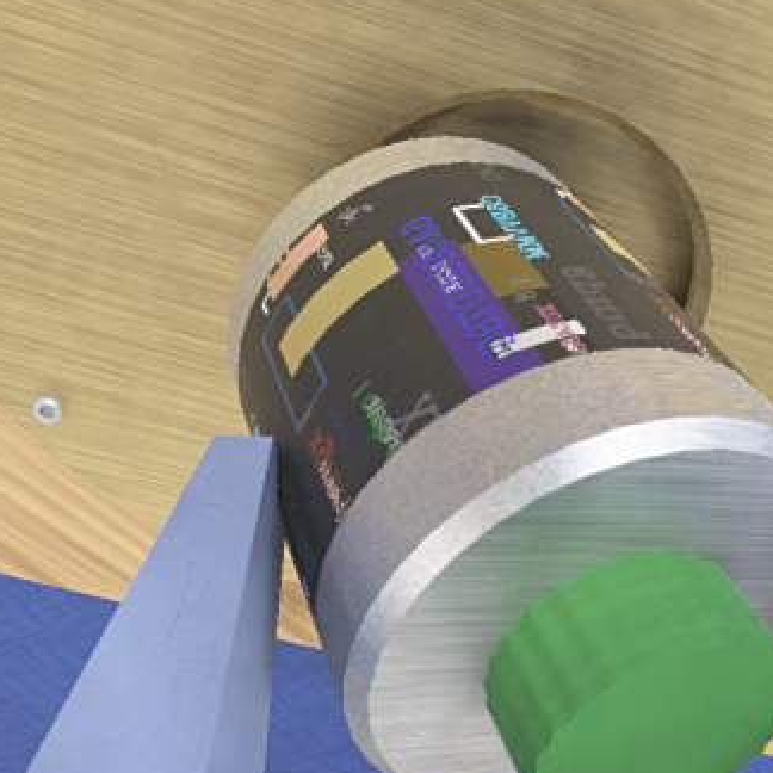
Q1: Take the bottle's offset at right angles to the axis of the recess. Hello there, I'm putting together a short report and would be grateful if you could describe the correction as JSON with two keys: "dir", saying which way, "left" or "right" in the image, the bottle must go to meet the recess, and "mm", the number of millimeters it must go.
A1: {"dir": "right", "mm": 12.7}
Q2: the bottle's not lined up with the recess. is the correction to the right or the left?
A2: to the right
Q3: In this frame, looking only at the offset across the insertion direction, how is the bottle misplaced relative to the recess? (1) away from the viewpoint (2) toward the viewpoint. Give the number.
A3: 2
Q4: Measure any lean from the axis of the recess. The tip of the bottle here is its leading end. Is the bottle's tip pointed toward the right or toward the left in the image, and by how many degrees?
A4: Toward the left, 21°
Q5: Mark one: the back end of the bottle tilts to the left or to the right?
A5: right
